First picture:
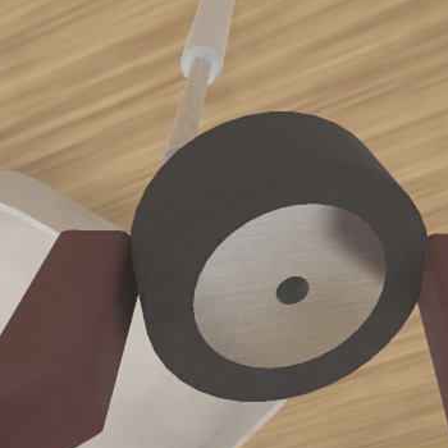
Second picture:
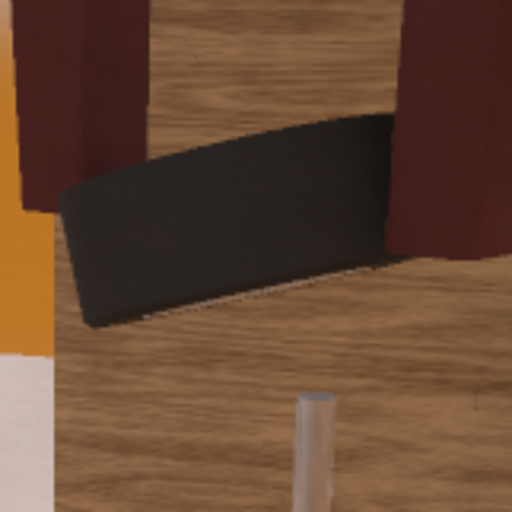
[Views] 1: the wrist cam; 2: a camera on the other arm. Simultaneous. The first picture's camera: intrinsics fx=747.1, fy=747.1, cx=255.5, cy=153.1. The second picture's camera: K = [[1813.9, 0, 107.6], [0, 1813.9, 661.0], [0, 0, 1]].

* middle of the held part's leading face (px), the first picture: (262, 229)
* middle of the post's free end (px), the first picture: (177, 159)
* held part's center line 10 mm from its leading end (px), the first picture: (283, 272)
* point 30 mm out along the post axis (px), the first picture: (143, 291)
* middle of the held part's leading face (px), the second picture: (257, 292)
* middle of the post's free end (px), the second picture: (316, 396)
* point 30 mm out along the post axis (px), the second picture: (332, 77)
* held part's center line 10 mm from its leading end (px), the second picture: (238, 195)
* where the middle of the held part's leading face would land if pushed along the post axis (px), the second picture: (254, 368)
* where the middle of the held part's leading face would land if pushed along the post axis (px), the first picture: (263, 199)
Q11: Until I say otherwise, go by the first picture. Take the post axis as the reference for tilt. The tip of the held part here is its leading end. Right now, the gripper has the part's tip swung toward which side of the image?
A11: Left
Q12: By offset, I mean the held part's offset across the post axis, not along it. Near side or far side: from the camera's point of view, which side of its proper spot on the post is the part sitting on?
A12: Far side
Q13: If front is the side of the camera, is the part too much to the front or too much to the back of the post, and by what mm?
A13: Too much to the back, 4.6 mm.
